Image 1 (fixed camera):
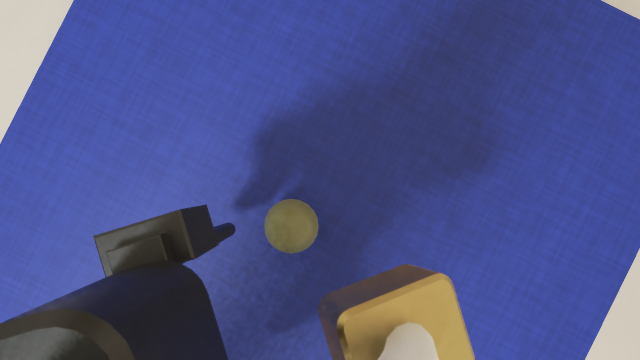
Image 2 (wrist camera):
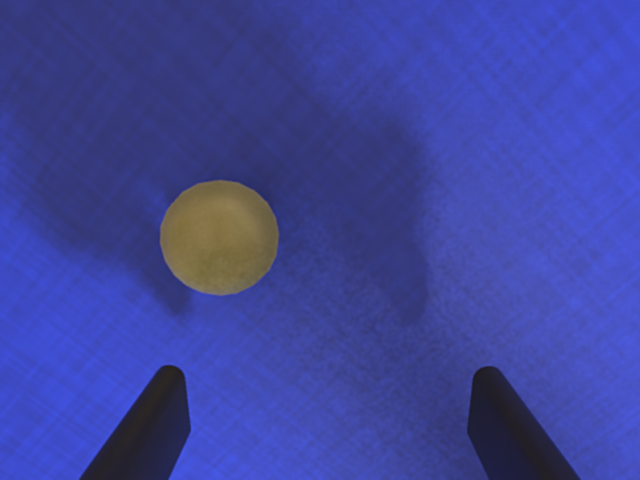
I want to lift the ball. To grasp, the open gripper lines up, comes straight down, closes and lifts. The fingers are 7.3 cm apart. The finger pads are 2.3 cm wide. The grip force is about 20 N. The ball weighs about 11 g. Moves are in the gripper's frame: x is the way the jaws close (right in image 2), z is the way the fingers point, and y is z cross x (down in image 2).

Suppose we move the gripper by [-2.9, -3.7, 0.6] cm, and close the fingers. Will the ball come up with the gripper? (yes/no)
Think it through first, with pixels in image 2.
Open fingertips: [73, 258] and [357, 258]
Their height above the table: 2.9 cm
Way in: clear.
The fingers overlap it by 0.3 cm from their tips.
They meet a corner or a slope.
That's too steep for friction to hold.
Answer: no

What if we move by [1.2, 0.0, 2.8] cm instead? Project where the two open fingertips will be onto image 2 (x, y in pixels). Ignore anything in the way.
[253, 343] and [472, 343]

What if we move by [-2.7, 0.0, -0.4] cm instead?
[82, 408] and [366, 410]
